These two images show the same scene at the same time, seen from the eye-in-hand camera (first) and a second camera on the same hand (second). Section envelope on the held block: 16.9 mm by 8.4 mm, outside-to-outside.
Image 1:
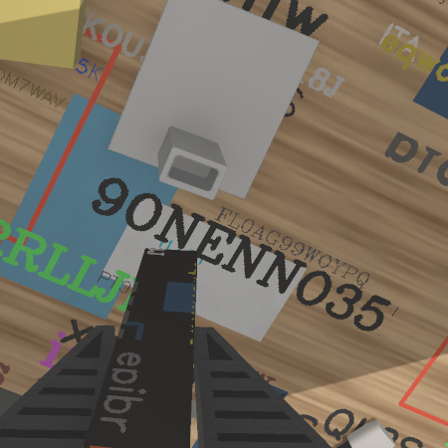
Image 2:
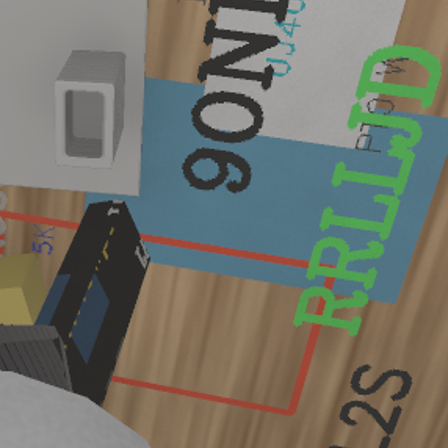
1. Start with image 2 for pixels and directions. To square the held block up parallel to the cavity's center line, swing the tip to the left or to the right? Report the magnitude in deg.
left, 4°
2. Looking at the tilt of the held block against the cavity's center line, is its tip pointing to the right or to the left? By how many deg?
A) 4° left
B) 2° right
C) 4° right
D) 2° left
C
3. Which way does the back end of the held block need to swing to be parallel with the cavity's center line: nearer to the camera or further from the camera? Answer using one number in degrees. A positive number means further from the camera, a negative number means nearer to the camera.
-12
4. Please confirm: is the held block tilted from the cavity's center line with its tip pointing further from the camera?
no
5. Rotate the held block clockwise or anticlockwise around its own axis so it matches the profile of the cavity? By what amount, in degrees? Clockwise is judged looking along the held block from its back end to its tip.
clockwise, 21°
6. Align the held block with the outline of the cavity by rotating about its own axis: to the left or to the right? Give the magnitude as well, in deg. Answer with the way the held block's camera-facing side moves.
right, 21°
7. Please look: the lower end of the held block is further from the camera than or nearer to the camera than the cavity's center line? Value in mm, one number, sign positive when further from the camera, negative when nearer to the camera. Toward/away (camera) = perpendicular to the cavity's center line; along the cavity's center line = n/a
+1.9
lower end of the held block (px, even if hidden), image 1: [170, 261]
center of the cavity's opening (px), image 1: [193, 174]
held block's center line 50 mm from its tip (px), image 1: [154, 358]
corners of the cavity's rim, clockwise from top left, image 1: [176, 155], [219, 171], [210, 193], [167, 177]
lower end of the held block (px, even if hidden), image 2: [120, 230]
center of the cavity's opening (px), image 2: [83, 126]
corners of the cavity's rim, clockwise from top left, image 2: [64, 91], [103, 94], [101, 160], [64, 157]
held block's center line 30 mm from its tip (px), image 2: [79, 335]
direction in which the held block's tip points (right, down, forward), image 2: [0.32, -0.58, 0.75]
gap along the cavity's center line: 40.6 mm
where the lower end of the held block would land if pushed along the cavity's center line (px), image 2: [138, 150]
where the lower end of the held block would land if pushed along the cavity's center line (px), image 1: [166, 201]
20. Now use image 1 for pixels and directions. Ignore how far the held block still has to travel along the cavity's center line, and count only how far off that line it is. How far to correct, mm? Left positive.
-12.4 mm
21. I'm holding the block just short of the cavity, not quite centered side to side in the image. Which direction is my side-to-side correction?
Rightward.
